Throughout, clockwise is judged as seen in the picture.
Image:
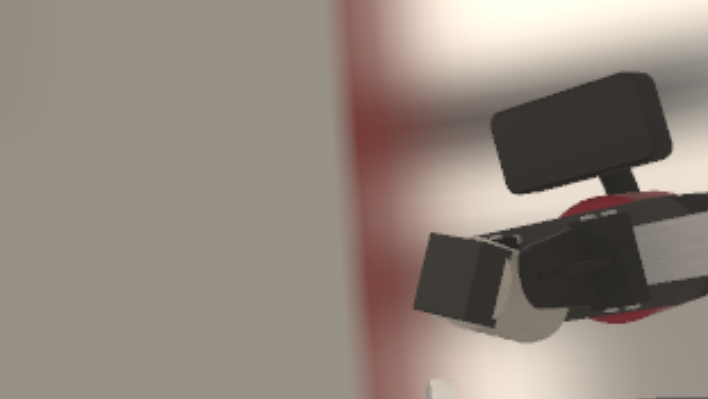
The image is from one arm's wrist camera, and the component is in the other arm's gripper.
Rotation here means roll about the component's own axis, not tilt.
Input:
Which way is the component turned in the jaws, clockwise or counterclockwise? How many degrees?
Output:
Clockwise, 21°
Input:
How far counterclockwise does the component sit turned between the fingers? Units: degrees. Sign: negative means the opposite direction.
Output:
-21
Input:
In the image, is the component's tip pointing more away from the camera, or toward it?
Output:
Toward
